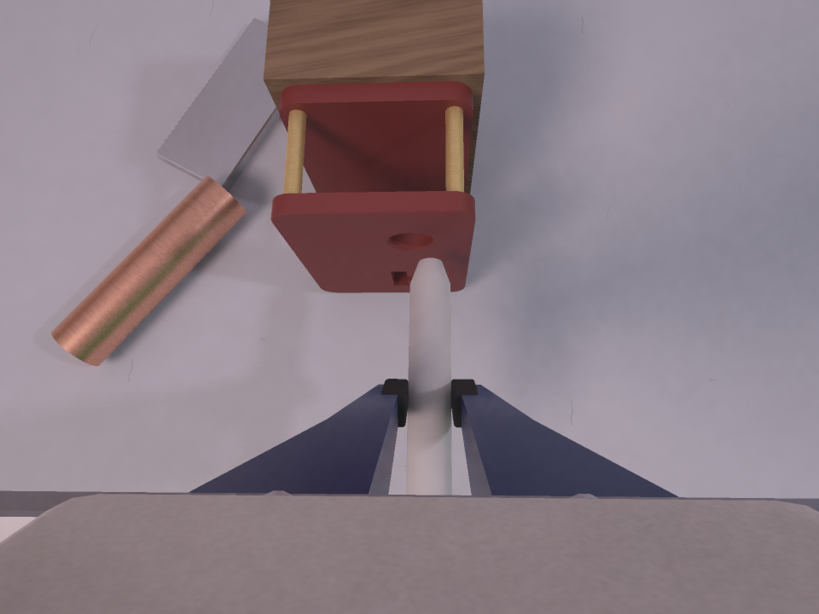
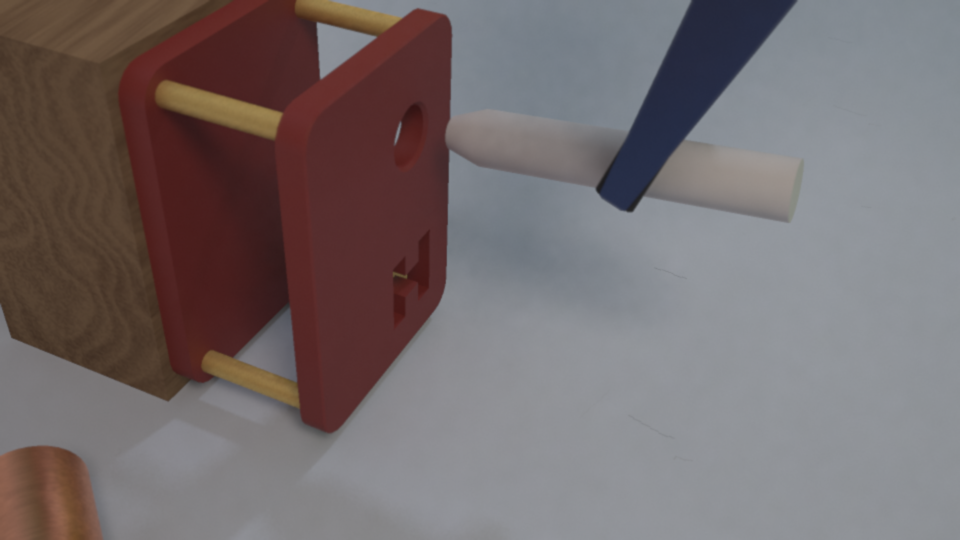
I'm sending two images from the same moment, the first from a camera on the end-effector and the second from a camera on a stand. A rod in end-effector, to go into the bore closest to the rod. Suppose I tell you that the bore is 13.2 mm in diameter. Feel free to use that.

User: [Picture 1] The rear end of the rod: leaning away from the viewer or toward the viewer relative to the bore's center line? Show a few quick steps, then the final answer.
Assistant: If it were straight, the rod would be seen about 71° from end-on
It's seen about 65° from end-on
Its rear end leans 71 - 65 = 6° toward the viewer, so its tip points away from the viewer
Answer: Toward
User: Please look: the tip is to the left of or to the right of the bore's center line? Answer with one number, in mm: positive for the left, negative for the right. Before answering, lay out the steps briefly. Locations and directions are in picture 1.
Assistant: Tip at (430, 263), bore at (411, 242)
Gap along the axis ≈ 6.6 mm
Pushed straight in, it lands at (430, 242)
Its miss has a component of 19.3 px to the right
Scale that way ≈ 3.33 px/mm
Offset = 19.3 / 3.33 = 5.8 mm
Answer: -5.8
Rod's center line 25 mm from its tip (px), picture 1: (429, 343)
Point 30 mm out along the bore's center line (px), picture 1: (410, 340)
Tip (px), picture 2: (453, 132)
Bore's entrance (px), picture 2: (411, 137)
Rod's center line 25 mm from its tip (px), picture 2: (566, 151)
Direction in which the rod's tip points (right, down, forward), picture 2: [-0.90, -0.20, 0.39]
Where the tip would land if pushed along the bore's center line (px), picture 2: (424, 125)
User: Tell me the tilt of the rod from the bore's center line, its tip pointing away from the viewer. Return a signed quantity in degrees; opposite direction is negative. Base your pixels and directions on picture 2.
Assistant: 3
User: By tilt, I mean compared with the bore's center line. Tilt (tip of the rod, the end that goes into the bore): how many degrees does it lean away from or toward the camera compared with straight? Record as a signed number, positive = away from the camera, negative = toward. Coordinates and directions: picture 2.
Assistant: 3°
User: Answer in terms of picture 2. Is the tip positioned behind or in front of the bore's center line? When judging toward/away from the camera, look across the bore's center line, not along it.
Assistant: Behind
